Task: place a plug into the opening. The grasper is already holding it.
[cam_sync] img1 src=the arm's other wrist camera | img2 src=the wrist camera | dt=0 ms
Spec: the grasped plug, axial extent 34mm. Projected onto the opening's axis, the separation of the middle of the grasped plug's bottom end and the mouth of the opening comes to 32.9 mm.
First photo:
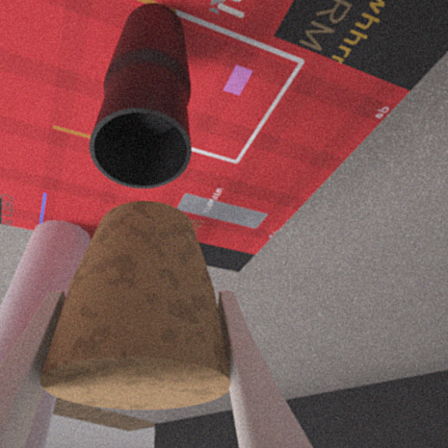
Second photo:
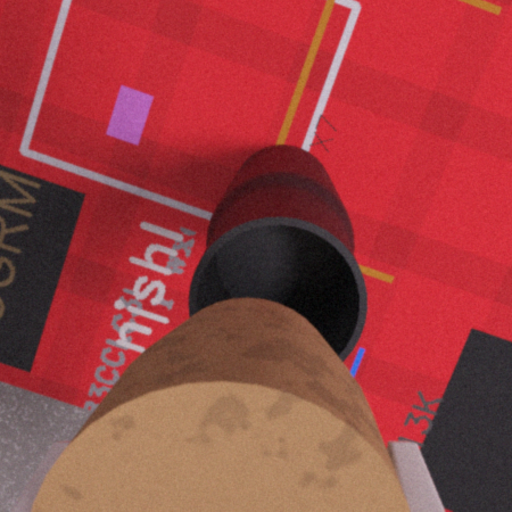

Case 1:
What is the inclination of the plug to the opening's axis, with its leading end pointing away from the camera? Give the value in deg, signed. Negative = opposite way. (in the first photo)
-1

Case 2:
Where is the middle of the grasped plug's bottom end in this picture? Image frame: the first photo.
(146, 232)

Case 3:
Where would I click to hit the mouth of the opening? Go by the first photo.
(140, 152)

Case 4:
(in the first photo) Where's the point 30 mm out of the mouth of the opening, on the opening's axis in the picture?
(132, 221)

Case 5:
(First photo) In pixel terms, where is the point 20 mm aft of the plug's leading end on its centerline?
(141, 310)

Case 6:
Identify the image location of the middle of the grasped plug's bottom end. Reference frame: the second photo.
(247, 382)

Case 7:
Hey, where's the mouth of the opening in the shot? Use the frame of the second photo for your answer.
(278, 304)

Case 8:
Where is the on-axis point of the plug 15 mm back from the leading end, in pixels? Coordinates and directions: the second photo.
(239, 443)

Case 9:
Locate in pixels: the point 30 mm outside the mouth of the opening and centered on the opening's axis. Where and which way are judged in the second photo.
(275, 377)

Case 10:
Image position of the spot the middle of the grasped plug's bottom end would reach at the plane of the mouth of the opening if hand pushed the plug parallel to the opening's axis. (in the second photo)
(258, 300)

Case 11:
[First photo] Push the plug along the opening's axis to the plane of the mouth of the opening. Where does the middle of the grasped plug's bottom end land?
(151, 154)
